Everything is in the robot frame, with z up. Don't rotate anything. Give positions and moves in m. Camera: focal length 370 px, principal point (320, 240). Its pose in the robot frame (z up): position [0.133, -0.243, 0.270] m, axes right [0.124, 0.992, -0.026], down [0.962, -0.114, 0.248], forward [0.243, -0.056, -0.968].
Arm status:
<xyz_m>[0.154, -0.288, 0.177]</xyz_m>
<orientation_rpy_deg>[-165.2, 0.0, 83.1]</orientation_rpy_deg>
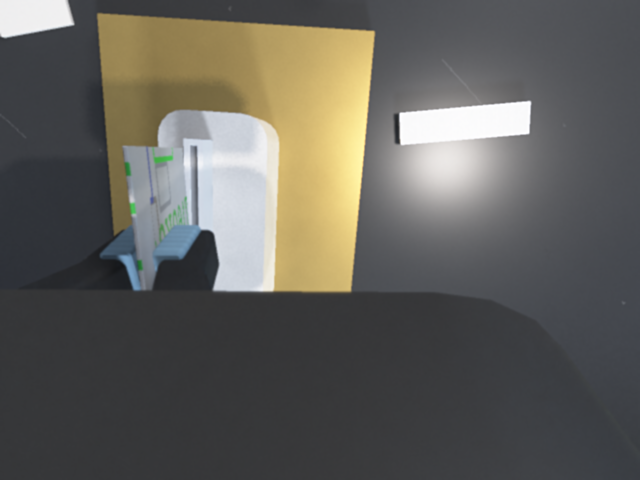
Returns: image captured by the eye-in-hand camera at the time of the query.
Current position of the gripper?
[0.154, -0.288, 0.177]
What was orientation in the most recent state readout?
[-165.2, 0.0, 83.1]
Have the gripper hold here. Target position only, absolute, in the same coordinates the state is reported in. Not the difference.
[0.154, -0.288, 0.177]
